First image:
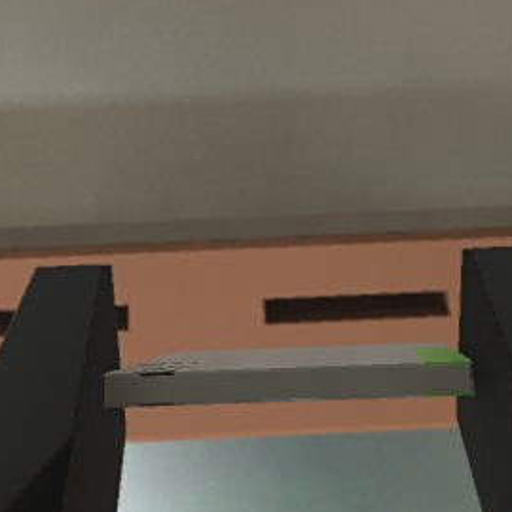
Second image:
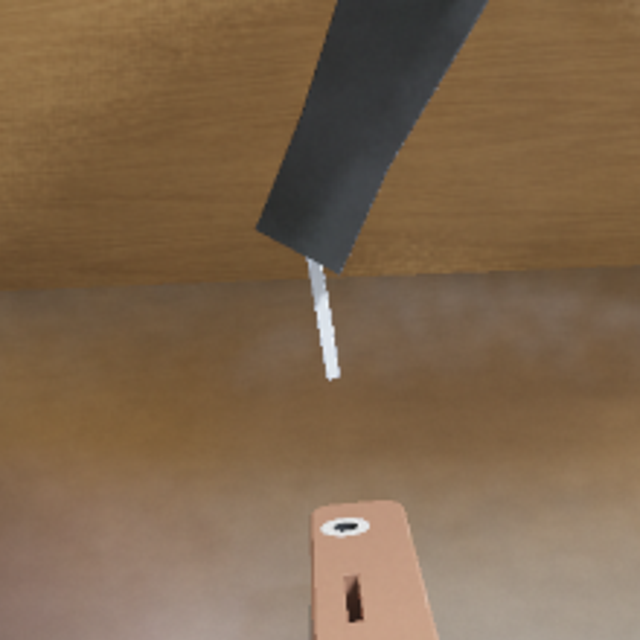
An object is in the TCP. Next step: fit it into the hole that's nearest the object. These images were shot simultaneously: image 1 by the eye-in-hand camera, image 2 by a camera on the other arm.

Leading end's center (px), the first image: (310, 359)
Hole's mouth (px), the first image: (357, 306)
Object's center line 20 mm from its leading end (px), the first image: (296, 373)
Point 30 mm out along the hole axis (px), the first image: (382, 327)
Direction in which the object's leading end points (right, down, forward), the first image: [0.09, 0.23, 0.97]
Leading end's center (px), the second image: (331, 358)
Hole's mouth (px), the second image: (352, 596)
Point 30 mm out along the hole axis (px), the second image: (340, 464)
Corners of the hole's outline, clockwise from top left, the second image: (343, 575), (357, 573), (363, 620), (347, 622)
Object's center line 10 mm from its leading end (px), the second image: (322, 303)
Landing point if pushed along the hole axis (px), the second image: (356, 614)
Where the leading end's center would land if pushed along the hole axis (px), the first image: (289, 311)
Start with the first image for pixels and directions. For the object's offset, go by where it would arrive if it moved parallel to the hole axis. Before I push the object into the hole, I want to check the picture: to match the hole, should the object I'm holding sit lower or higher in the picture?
higher
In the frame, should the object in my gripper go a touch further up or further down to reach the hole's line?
up
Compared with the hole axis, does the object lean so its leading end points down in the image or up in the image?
Down
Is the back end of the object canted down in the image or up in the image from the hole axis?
Up
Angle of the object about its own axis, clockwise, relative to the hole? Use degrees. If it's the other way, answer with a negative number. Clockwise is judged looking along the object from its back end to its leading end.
0
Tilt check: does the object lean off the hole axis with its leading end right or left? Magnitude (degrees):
6° right
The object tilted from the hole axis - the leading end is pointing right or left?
Right
